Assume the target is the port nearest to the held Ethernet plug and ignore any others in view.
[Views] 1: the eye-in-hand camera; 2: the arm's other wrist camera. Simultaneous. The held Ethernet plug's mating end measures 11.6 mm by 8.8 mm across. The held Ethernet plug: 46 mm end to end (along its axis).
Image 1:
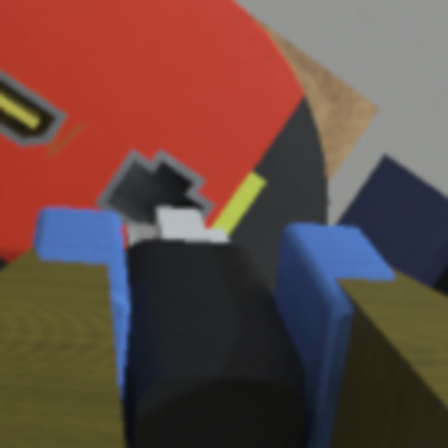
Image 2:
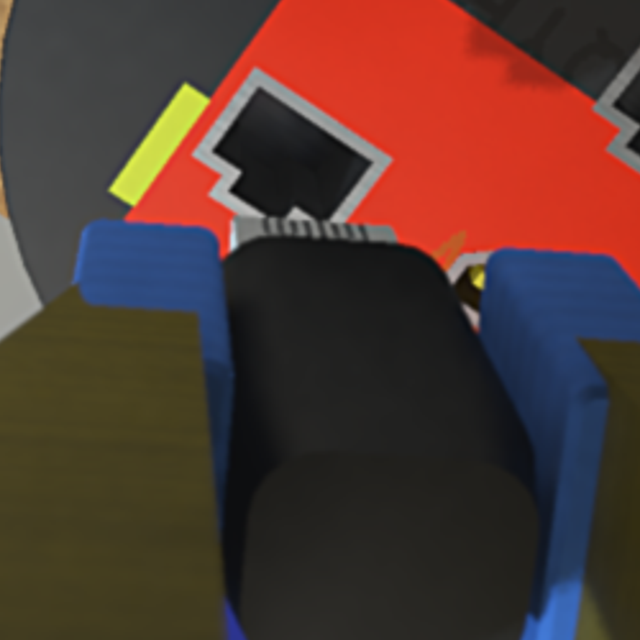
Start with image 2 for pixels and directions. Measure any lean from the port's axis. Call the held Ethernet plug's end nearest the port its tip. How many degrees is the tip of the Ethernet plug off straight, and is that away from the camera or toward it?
3°, away from the camera
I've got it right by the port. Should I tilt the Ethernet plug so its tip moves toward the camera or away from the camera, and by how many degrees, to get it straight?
Tip toward the camera, 3°
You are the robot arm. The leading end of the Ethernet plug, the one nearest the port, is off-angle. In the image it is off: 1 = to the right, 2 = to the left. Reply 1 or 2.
2
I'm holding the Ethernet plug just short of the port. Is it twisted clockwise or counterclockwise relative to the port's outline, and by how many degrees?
Counterclockwise, 30 degrees.
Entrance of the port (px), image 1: x=155, y=204
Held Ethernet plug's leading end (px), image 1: x=173, y=252
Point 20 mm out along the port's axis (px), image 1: x=169, y=240
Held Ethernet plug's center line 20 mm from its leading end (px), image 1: x=188, y=317
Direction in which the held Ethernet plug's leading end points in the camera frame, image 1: [-0.01, -0.24, 0.97]
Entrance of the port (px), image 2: x=292, y=156
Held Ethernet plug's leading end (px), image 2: x=307, y=262
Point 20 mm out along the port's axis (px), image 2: x=303, y=238
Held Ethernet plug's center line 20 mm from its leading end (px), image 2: x=334, y=364
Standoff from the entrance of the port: 25.1 mm
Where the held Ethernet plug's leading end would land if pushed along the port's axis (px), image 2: x=292, y=156
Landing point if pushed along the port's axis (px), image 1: x=154, y=204
